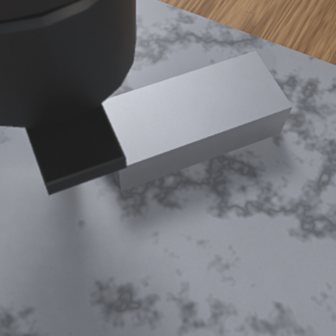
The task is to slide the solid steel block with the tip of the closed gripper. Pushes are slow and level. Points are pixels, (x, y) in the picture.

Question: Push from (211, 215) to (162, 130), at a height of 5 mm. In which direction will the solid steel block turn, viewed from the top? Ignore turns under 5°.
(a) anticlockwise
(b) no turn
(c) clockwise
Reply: c

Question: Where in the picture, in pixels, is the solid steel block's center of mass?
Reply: (189, 119)

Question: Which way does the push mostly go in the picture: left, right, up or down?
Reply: up
